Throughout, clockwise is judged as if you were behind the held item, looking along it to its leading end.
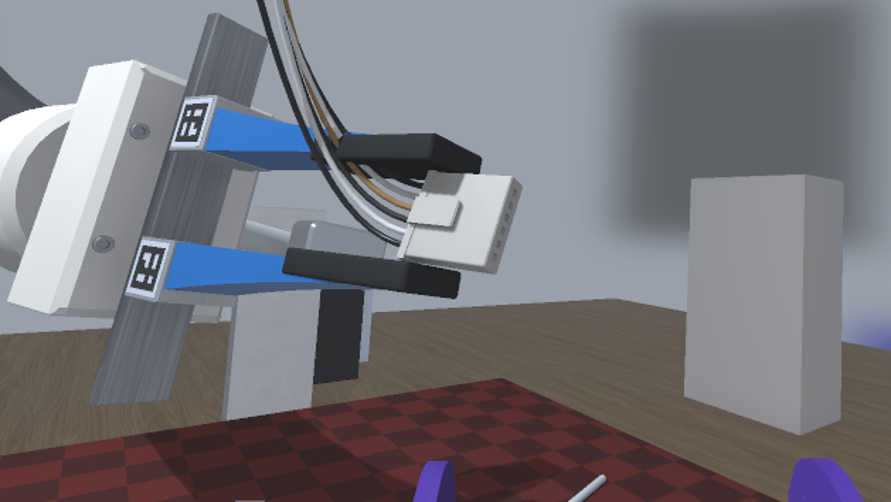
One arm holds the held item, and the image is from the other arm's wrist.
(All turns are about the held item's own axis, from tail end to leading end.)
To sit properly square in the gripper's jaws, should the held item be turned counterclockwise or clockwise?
Clockwise
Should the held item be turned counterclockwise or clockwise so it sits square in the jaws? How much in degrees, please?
Clockwise, 11.7°
